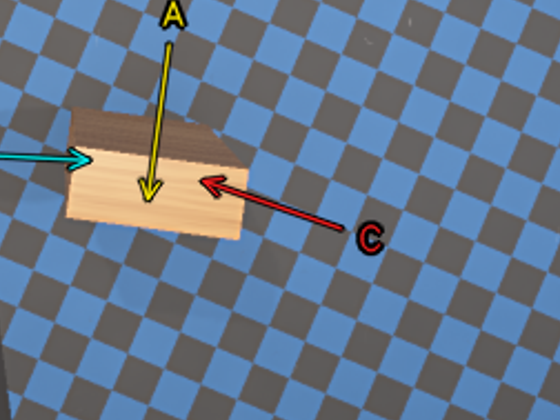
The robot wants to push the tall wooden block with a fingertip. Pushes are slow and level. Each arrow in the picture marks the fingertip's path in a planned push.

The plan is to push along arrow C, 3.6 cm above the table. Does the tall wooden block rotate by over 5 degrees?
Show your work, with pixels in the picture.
The push goes from (341, 228) to (203, 181).
In the picture, it goes mostly left.
The center of mass is at (145, 165).
The push's line passes through the center of mass.
Pushing left, through the center of mass, slides it with almost no turn.
Answer: No
